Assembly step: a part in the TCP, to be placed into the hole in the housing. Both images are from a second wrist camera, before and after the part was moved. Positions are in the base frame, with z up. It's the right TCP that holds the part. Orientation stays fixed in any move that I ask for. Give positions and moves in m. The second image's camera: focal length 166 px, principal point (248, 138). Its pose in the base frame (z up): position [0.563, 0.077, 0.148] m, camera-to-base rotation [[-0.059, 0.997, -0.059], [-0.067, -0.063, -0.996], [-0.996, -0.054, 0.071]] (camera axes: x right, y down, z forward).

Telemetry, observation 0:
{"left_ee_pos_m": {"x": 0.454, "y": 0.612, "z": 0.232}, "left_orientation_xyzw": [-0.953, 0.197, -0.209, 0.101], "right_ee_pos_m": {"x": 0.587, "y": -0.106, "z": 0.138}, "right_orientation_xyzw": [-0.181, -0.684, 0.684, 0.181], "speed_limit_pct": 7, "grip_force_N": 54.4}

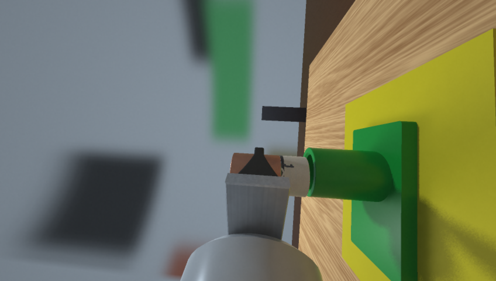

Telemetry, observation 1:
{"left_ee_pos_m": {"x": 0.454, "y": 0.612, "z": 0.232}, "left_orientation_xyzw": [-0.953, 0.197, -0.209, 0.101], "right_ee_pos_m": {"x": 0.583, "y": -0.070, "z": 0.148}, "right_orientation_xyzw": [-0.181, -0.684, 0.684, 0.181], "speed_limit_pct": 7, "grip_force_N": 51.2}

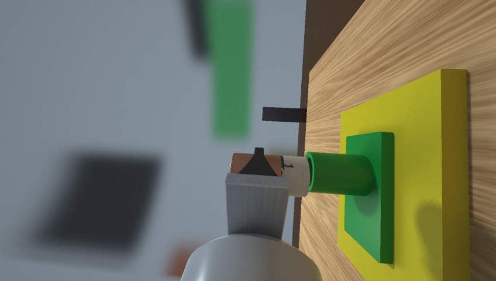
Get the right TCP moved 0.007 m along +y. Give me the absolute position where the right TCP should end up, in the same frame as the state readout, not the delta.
{"x": 0.583, "y": -0.063, "z": 0.148}
